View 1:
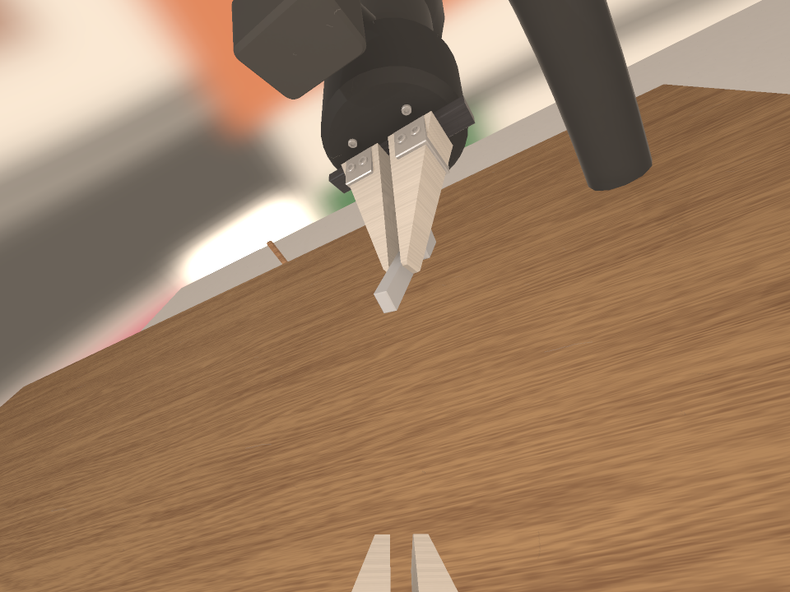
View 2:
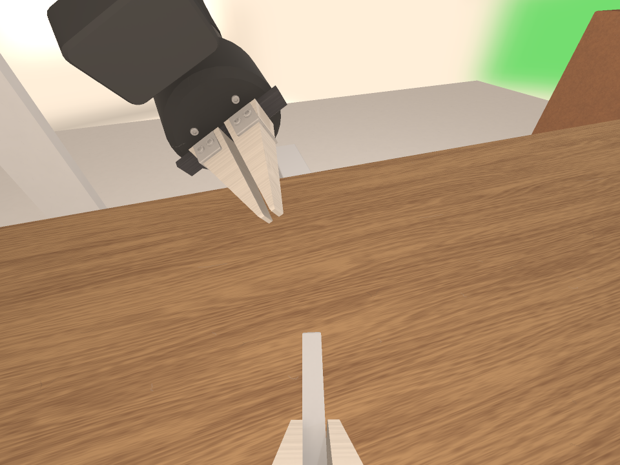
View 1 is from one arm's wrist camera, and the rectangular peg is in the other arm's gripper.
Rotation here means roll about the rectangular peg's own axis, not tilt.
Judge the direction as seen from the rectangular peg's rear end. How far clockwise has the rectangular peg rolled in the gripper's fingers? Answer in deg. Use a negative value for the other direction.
-4.4
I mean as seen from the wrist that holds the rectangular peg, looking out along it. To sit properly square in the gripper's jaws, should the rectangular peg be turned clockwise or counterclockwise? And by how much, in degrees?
4.4° clockwise
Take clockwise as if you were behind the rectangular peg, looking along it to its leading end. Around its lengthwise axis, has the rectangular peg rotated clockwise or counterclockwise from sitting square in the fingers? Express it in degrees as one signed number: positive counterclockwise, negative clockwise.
4.4
